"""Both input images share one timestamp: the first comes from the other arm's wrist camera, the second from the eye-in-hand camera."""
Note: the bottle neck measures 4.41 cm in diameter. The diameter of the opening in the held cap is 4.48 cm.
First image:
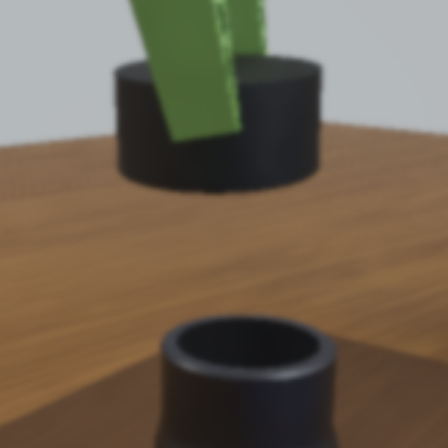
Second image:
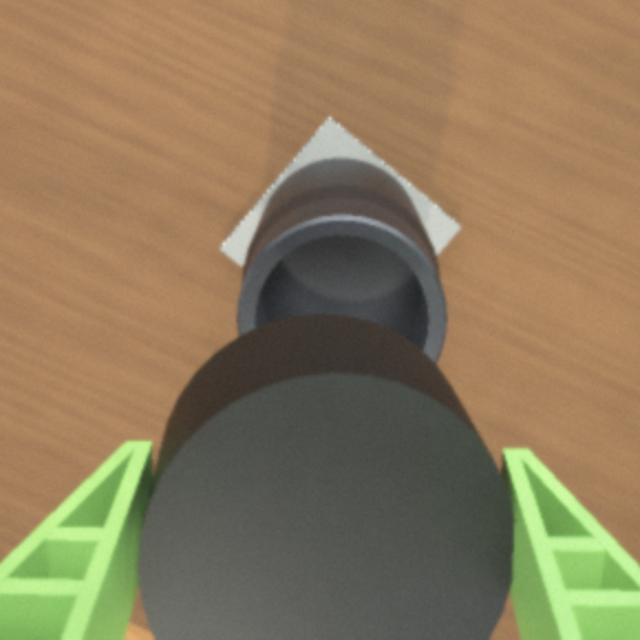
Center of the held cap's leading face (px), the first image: (217, 166)
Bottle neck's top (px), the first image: (247, 341)
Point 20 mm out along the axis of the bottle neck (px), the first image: (249, 264)
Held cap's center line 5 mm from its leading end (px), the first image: (217, 146)
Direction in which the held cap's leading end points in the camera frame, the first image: [0.03, 0.94, 0.33]
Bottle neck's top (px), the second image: (342, 320)
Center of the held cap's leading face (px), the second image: (317, 465)
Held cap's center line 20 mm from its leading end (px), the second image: (328, 539)
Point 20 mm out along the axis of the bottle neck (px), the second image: (342, 356)
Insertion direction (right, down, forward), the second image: [0.00, -0.08, 1.00]
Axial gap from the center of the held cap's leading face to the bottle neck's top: 43 mm
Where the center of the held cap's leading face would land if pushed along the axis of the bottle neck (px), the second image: (321, 362)
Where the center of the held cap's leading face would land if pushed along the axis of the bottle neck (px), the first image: (215, 333)
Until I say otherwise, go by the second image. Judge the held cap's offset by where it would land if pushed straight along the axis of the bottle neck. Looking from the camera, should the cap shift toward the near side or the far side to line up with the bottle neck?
Near side
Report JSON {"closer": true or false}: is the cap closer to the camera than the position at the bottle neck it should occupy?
{"closer": false}
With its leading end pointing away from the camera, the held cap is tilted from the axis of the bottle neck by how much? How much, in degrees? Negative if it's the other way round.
0
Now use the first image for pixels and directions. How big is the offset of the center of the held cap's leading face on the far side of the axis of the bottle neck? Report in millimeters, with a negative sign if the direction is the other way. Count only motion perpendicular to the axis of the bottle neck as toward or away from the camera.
5
